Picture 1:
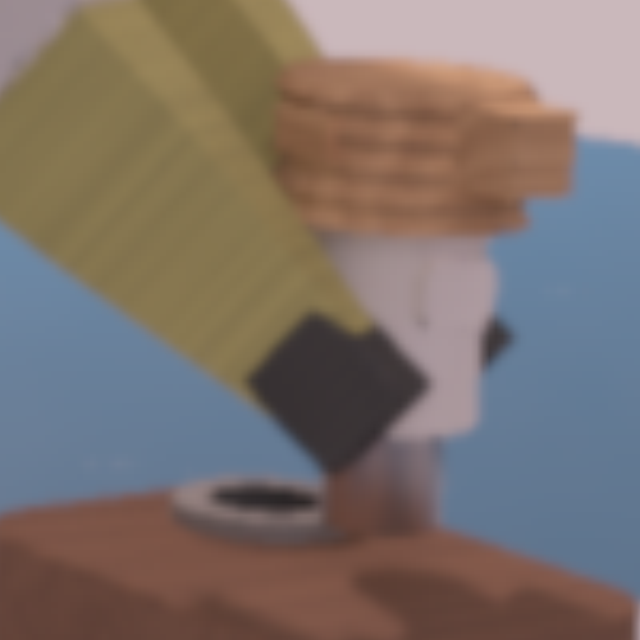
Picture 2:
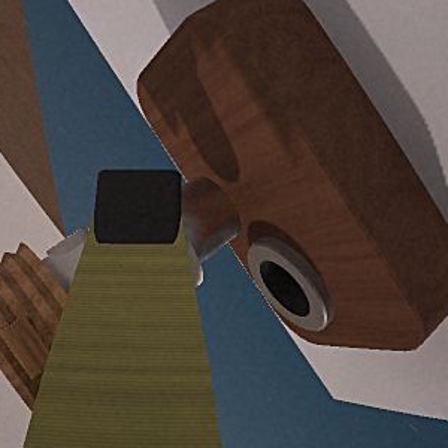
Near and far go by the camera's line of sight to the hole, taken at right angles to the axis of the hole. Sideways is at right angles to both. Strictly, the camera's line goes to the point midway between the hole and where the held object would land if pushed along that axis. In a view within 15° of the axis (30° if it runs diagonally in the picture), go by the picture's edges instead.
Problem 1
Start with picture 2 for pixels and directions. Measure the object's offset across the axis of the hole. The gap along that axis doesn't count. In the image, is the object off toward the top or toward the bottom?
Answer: Top
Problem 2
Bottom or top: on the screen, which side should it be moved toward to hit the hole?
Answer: bottom
